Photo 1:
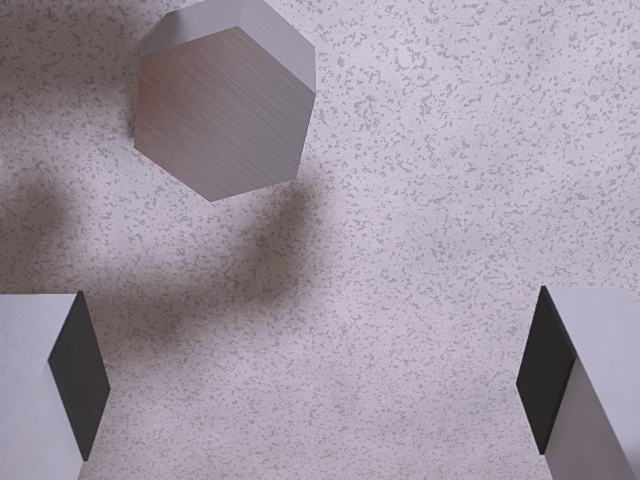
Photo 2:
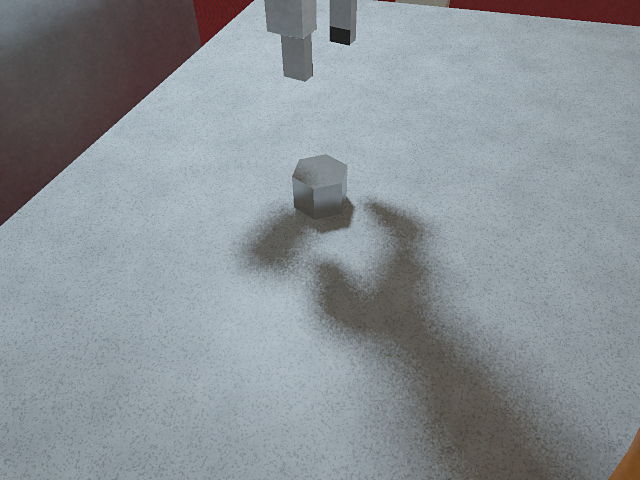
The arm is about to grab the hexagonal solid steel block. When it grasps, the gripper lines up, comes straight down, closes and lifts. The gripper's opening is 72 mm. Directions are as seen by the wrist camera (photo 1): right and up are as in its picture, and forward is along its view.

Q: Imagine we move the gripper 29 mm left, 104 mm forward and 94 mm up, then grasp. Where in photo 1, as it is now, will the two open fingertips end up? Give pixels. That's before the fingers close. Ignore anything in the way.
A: (117, 7) and (336, 6)

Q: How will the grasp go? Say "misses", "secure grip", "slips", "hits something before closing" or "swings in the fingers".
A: slips

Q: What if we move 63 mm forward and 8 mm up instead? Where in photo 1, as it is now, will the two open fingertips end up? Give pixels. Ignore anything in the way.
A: (180, 273) and (450, 270)

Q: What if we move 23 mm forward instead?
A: (137, 324) and (490, 320)

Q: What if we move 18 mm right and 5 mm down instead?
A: (207, 371) and (635, 366)
